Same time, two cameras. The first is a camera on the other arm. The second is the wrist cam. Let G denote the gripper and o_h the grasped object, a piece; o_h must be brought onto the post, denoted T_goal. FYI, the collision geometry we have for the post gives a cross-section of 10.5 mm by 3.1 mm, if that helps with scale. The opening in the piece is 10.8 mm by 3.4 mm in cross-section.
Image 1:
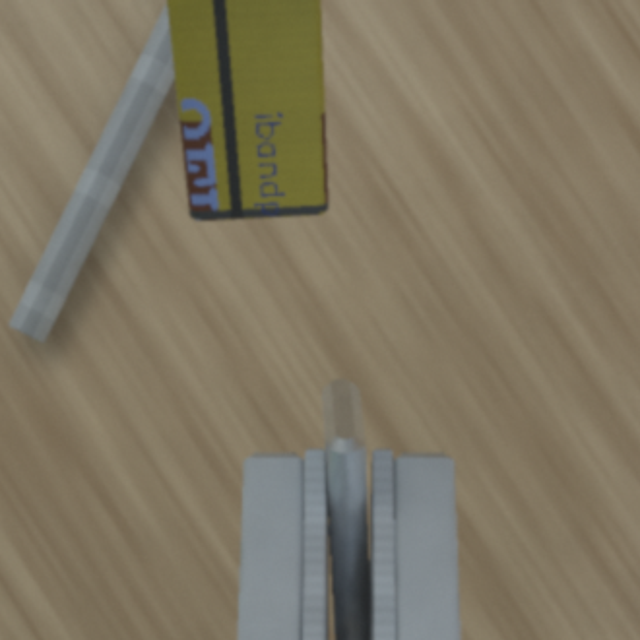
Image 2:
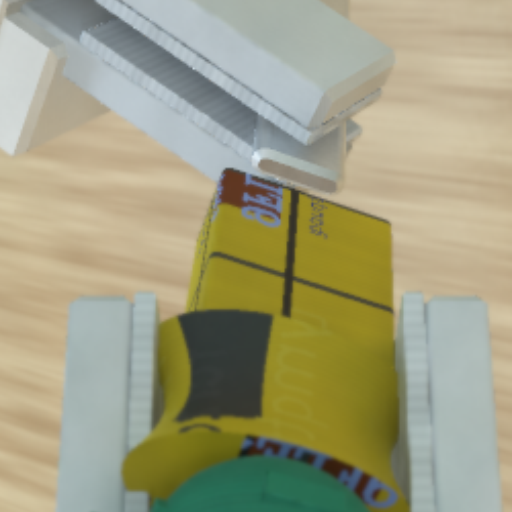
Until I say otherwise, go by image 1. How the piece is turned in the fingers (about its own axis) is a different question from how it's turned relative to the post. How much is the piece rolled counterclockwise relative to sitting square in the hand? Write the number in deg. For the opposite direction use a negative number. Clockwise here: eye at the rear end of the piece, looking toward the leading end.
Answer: -19

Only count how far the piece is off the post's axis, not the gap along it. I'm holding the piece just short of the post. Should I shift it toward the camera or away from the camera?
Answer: I should shift it away from the camera.

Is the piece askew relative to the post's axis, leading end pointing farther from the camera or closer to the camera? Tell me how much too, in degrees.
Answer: 0°
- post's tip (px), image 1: [343, 408]
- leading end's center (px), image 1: [258, 169]
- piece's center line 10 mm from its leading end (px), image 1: [247, 20]
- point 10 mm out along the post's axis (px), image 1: [338, 295]
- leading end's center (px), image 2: [293, 232]
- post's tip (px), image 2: [297, 175]
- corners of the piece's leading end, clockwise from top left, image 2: [224, 163], [393, 220], [358, 296], [195, 244]
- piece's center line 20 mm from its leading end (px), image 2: [284, 358]
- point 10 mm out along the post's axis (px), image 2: [294, 223]
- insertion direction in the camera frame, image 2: [0.02, -0.62, 0.78]
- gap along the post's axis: 20.9 mm
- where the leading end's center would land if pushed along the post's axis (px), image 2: [301, 129]
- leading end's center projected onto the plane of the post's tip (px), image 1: [277, 421]

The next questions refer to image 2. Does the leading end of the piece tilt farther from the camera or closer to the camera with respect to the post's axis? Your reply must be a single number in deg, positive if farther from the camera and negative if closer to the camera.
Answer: 0
